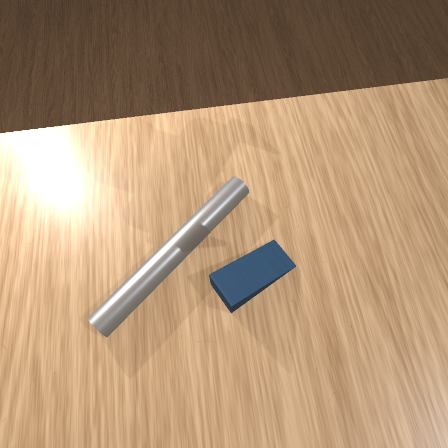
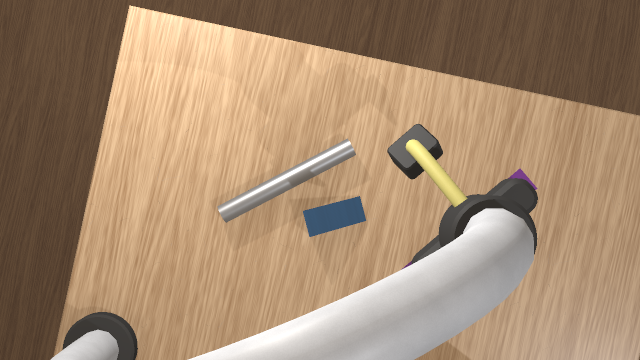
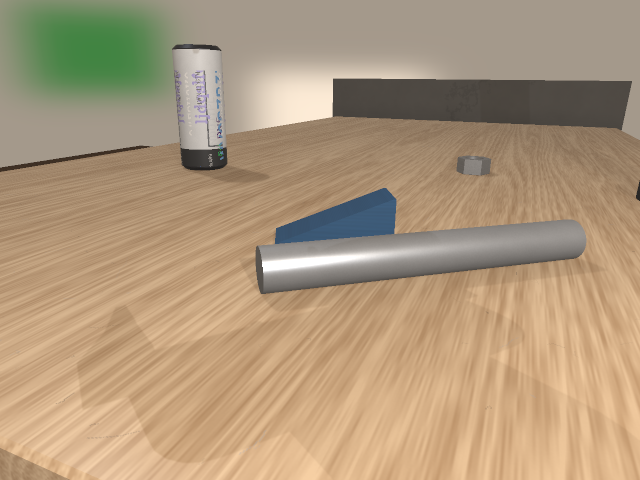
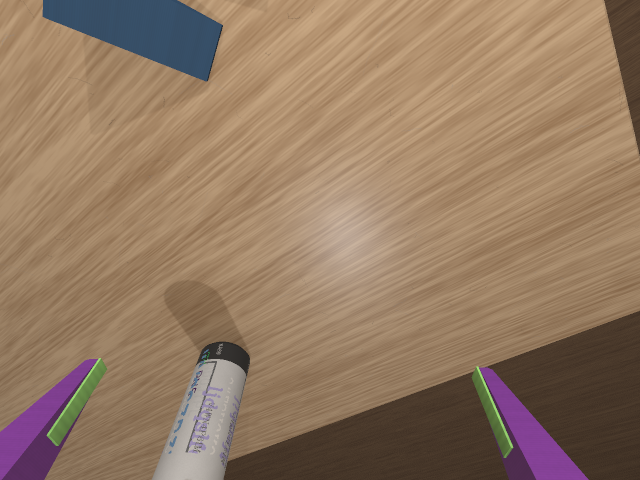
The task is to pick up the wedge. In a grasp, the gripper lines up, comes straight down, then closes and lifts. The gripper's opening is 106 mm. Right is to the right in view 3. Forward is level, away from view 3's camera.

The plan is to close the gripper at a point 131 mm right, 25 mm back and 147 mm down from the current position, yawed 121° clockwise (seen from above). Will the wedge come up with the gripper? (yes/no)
yes
